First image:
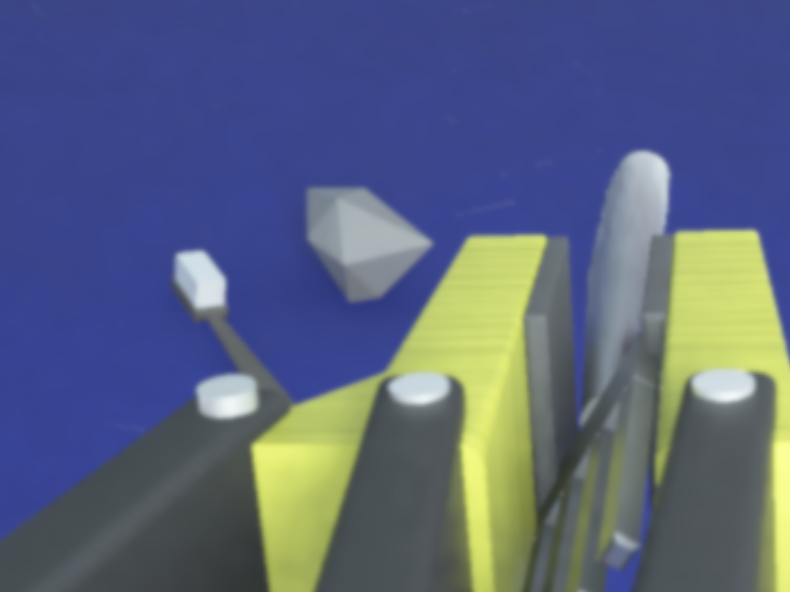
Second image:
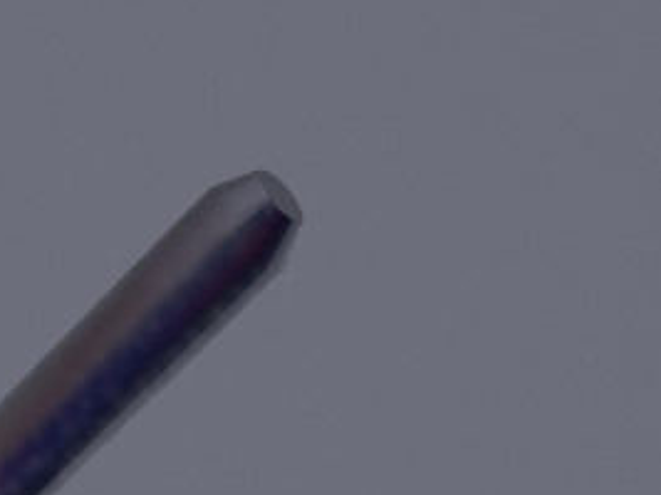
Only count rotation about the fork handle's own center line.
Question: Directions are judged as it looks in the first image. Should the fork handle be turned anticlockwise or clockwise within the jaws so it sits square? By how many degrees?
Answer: 31° anticlockwise

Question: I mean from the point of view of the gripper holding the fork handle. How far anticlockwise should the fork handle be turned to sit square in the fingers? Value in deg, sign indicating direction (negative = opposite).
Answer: 31

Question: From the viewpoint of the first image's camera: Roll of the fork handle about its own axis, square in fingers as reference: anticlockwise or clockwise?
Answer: Clockwise
